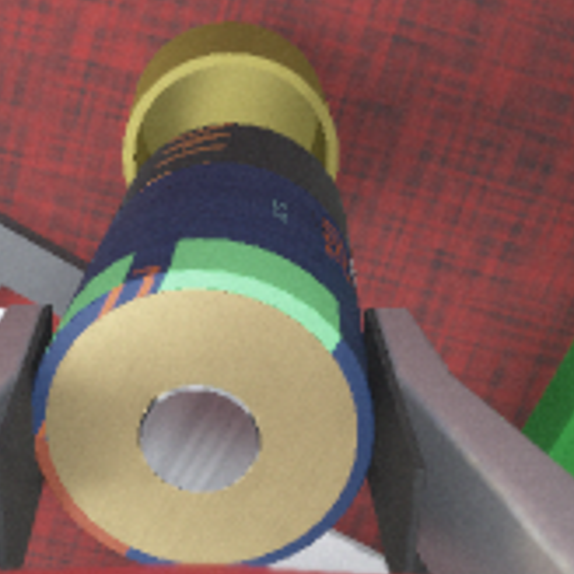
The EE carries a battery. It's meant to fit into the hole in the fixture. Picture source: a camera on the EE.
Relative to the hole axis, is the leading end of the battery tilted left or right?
Right
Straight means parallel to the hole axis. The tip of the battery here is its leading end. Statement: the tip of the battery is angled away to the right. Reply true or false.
true
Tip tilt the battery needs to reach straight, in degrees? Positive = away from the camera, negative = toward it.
-5°
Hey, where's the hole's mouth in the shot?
[230, 158]
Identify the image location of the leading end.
[233, 233]
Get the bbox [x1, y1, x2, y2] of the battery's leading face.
[120, 123, 346, 337]
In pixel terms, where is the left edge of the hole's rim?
[134, 161]
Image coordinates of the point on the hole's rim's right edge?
[327, 155]
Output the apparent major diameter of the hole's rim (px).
194 px
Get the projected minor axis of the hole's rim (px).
181 px
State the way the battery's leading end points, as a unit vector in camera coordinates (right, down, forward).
[0.09, -0.35, 0.93]
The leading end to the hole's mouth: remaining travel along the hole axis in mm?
32.8 mm
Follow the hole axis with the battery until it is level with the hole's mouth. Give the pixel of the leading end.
[230, 158]
